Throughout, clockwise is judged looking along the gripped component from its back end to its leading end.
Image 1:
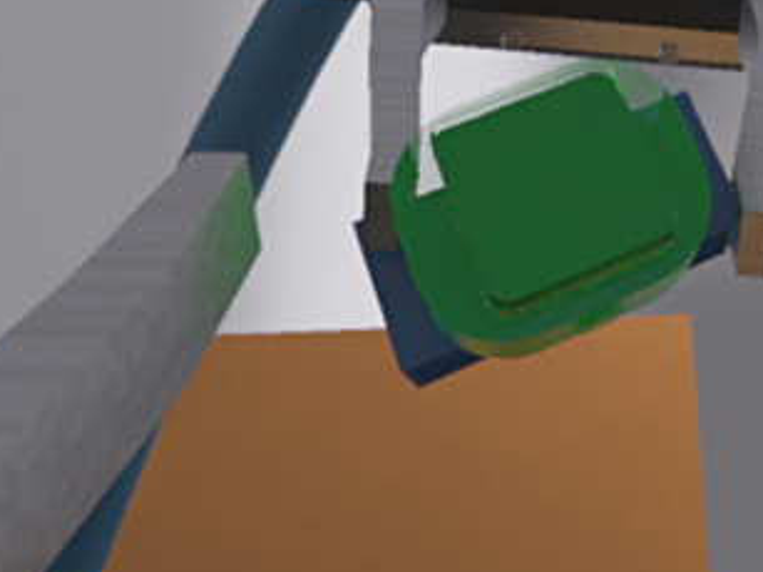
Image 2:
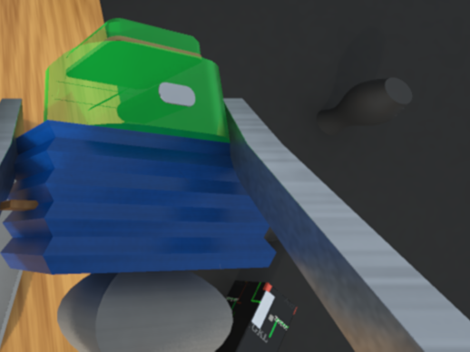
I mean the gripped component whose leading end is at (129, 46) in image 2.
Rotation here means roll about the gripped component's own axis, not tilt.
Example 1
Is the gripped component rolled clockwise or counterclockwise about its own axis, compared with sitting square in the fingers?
Clockwise
